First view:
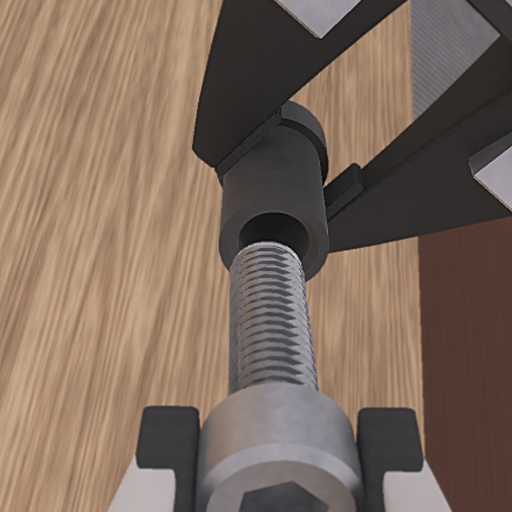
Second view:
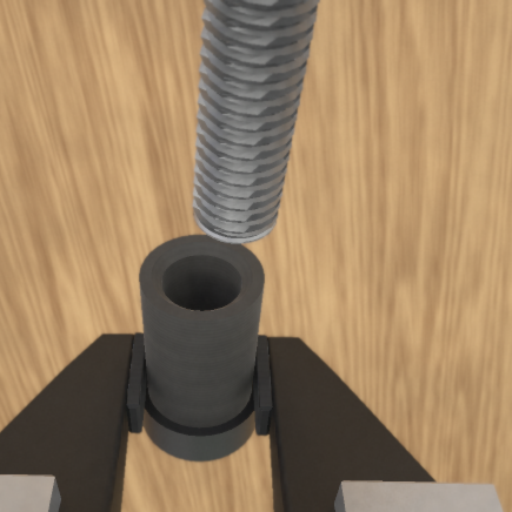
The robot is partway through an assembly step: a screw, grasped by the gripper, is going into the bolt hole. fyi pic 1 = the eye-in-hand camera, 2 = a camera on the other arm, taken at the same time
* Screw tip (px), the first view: (266, 271)
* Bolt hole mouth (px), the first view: (273, 247)
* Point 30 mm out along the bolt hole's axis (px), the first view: (276, 395)
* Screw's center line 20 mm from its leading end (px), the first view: (272, 366)
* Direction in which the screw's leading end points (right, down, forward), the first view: [0.00, -0.43, 0.90]
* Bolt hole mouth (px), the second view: (201, 274)
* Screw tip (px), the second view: (234, 215)
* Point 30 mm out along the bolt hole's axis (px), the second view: (206, 41)
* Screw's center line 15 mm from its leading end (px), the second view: (249, 97)
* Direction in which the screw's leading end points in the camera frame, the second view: [-0.05, 0.58, 0.81]
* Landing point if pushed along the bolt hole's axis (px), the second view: (230, 287)
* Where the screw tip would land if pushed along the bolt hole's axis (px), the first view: (266, 223)
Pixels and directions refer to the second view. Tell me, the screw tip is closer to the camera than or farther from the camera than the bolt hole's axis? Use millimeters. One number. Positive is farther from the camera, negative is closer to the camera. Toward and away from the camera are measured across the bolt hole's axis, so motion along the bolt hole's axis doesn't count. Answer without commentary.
-2.1
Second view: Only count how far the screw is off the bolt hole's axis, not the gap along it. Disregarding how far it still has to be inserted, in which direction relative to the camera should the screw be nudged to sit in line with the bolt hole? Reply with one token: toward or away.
away
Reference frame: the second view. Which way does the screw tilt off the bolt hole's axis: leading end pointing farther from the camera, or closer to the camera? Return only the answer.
Farther
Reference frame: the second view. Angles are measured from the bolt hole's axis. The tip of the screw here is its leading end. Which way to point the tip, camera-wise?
Toward the camera.
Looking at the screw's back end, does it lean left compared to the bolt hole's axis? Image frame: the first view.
No
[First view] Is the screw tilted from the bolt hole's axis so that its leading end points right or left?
Left
